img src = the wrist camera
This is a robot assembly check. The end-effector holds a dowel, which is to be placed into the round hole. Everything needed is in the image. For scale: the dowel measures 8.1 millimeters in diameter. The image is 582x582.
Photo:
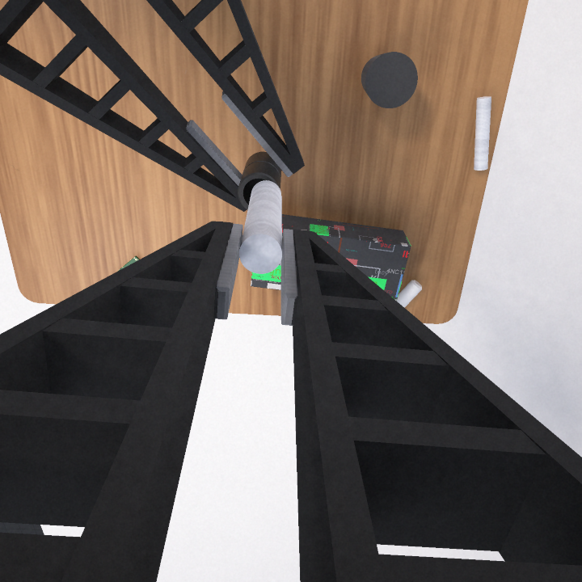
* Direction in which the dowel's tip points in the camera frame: [-0.02, -0.44, 0.90]
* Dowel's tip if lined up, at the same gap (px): x=258, y=194
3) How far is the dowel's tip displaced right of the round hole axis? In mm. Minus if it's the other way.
+2.1
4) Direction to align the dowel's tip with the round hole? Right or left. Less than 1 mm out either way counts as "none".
Left
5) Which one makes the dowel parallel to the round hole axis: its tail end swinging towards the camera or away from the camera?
Away
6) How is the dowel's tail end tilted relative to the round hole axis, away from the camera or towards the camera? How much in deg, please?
3° towards
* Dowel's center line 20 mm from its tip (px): x=264, y=218
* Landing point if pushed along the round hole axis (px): x=266, y=195
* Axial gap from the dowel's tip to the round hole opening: 0.4 mm
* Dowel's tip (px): x=266, y=195
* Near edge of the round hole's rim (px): x=261, y=178
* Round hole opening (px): x=258, y=193
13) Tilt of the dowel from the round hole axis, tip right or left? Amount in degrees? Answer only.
1° left
